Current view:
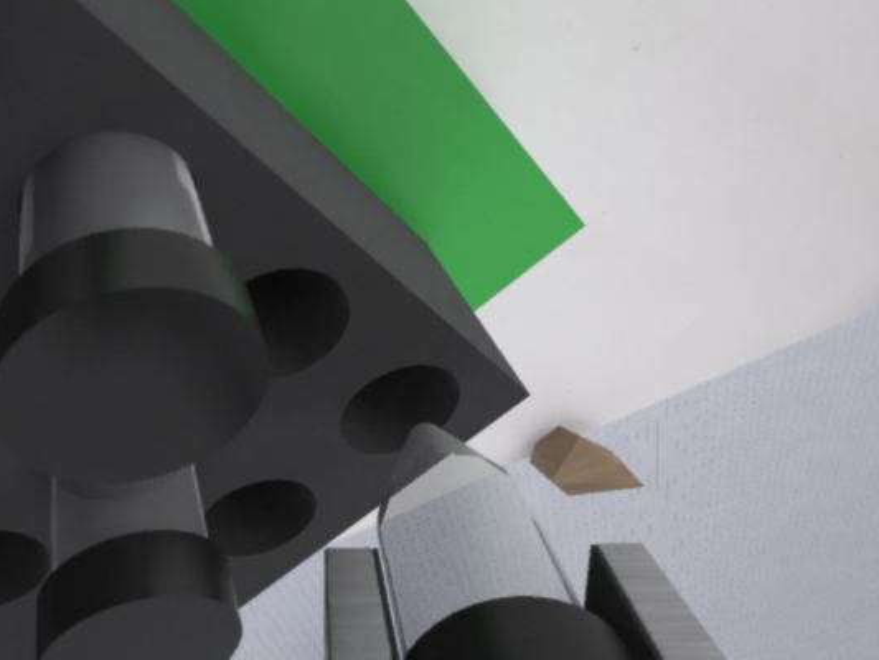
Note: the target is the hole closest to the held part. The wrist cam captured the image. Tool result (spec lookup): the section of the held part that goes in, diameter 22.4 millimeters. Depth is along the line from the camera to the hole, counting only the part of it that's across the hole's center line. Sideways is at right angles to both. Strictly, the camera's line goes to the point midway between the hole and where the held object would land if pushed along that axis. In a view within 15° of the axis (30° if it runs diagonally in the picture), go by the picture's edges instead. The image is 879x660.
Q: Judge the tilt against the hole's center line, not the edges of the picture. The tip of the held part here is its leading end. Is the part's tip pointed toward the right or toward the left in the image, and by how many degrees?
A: Toward the right, 5°

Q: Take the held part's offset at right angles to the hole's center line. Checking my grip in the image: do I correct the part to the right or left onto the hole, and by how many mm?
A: Left, 2 mm

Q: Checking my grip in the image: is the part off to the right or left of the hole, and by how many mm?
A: Right, 2 mm

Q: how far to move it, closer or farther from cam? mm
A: farther, 2 mm

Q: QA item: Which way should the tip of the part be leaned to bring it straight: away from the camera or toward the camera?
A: The tip should be leaned 22° toward the camera.
